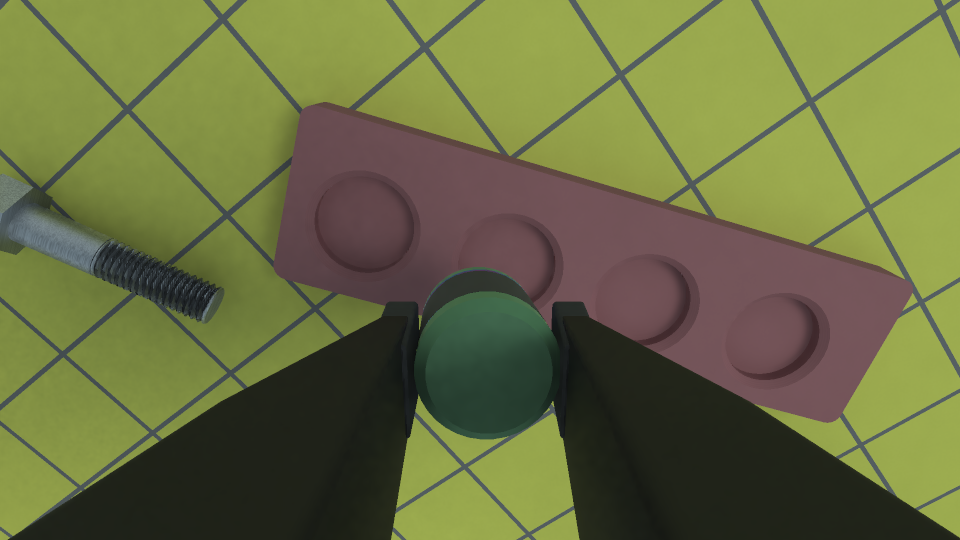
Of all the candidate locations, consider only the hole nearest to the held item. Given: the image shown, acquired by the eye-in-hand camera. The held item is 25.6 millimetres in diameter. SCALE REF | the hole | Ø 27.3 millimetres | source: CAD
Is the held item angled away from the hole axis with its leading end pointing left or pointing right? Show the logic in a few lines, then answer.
Leading end at (477, 320)
30 mm back along its center line: (486, 360)
If it were straight, that would be at (475, 387)
The difference has a component of 12.0 px right
At about 5.49 px/mm, that's 12.0 / 5.49 = 2.2 mm
Its tail end leans asin(2.2 / 30) = 4° that way, so its leading end points left
Answer: left
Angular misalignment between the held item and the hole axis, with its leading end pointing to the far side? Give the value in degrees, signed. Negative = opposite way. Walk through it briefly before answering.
Leading end at (477, 320)
30 mm back along its center line: (486, 360)
If it were straight, that would be at (475, 387)
The difference has a component of 25.6 px to the near side
At about 4.84 px/mm, that's 25.6 / 4.84 = 5.3 mm
Its tail end leans asin(5.3 / 30) = 10° that way, so its leading end points to the far side
Answer: 10
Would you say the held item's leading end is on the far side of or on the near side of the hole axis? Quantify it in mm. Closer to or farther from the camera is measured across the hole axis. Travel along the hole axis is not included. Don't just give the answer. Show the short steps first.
Leading end at (477, 320), hole at (507, 268)
Gap along the axis ≈ 29.8 mm
Pushed straight in, it lands at (478, 275)
Its miss has a component of 6.6 px to the far side
Scale that way ≈ 3.38 px/mm
Offset = 6.6 / 3.38 = 2.0 mm
Answer: 2.0 mm to the far side
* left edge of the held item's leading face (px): (431, 322)
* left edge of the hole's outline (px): (458, 270)
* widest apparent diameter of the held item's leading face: 93 px
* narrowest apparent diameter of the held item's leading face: 90 px
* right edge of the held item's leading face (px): (523, 317)
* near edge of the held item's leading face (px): (475, 274)
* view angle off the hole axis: 19°
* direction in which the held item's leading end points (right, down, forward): [-0.07, -0.17, 0.98]
